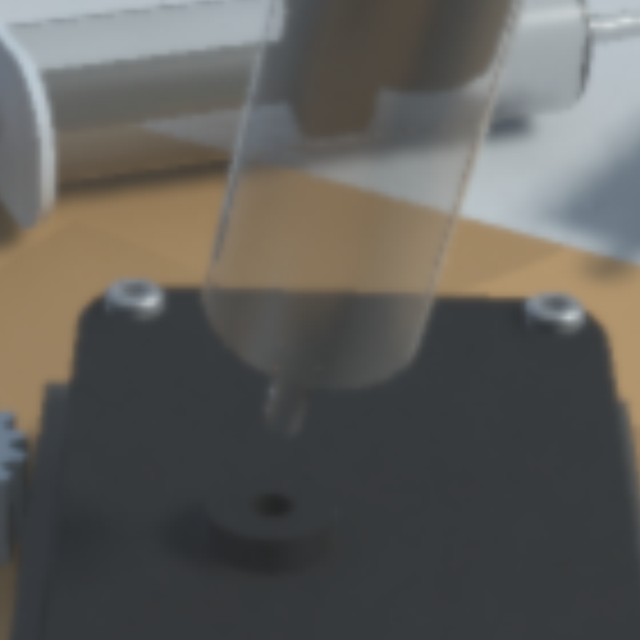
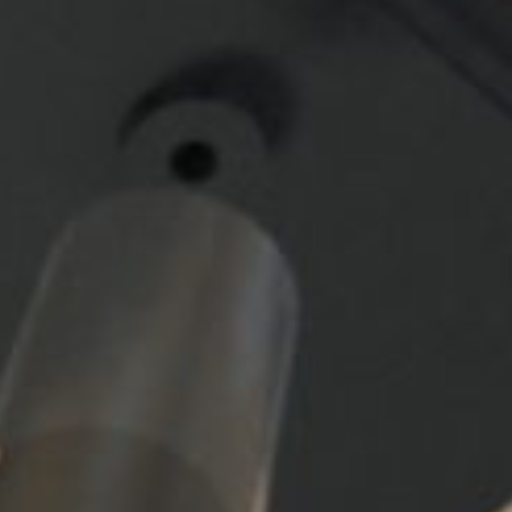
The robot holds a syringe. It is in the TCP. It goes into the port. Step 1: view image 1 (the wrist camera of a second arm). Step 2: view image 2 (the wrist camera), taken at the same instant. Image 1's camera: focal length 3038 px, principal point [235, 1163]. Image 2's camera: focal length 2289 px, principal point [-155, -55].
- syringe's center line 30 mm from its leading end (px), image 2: [130, 441]
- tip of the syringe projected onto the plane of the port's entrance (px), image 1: [277, 515]
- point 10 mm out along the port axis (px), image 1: [275, 400]
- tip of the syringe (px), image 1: [281, 424]
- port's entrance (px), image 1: [271, 505]
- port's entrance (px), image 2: [194, 162]
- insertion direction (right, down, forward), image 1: [-0.03, 0.74, 0.67]
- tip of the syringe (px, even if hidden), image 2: [193, 214]
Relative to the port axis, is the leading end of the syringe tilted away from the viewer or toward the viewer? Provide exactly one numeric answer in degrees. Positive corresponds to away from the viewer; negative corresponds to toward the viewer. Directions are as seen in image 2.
+8
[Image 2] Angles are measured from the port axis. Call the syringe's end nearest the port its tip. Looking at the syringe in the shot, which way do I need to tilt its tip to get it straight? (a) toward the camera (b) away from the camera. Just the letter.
a
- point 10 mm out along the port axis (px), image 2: [216, 231]
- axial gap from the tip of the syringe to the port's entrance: 8.7 mm
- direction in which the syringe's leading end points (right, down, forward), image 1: [-0.19, 0.54, 0.82]
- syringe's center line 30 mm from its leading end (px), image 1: [360, 134]
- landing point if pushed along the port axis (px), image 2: [174, 155]
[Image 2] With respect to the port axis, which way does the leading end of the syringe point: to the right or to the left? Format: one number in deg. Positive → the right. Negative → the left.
+16
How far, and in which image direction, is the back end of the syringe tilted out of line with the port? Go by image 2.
16° to the left
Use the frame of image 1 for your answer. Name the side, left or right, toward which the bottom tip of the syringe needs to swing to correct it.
right
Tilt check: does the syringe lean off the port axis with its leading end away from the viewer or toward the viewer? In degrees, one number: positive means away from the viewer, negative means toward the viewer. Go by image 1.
+15
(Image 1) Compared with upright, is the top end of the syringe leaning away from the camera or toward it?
toward
